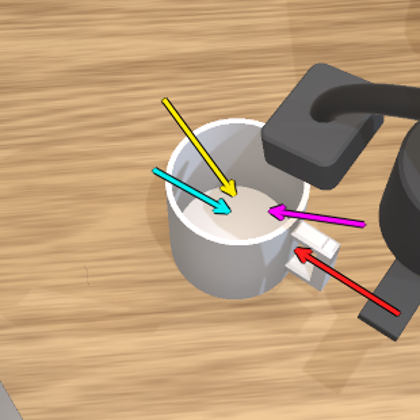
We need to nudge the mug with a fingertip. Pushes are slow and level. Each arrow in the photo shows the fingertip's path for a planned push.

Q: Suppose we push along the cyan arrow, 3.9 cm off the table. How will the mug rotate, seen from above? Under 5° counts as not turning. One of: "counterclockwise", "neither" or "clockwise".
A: neither
